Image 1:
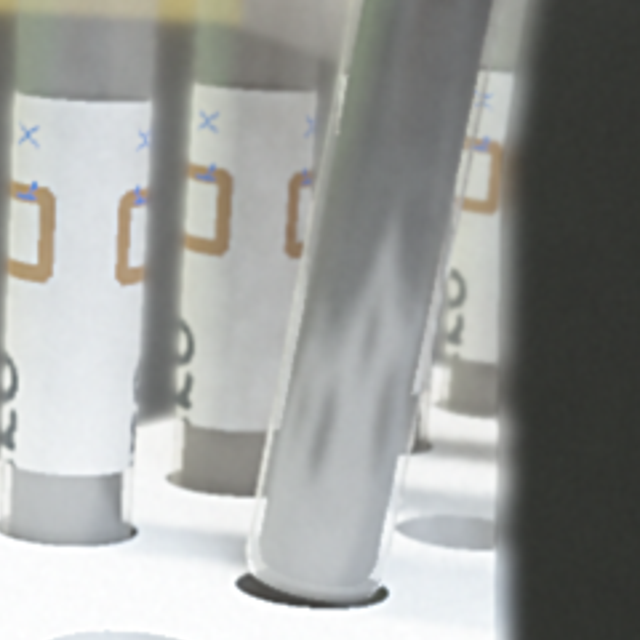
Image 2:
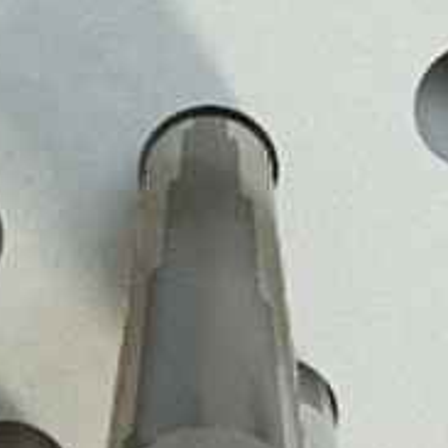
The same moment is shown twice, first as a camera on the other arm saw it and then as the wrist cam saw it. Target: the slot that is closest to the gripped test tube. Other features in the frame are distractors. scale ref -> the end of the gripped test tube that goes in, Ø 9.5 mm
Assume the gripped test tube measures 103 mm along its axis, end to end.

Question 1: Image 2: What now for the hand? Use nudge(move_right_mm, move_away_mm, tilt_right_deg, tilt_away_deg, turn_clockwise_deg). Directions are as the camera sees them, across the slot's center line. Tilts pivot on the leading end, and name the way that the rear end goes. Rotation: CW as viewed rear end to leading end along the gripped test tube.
nudge(0.0, 0.0, 2, 7, 0)
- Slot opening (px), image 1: (311, 588)
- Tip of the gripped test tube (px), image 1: (312, 577)
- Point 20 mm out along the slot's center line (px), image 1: (332, 294)
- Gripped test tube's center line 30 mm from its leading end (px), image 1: (400, 139)
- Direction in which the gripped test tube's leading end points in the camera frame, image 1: [-0.18, 0.93, 0.32]
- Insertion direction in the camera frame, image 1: [-0.06, 0.96, 0.27]
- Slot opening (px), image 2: (208, 171)
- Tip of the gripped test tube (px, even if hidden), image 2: (208, 175)
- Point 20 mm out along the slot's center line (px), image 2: (221, 304)
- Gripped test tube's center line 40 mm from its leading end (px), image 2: (206, 418)
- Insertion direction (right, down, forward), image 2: [-0.06, -0.20, 0.98]
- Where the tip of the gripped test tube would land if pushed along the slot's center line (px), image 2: (208, 171)
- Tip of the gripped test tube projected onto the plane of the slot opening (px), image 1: (311, 588)
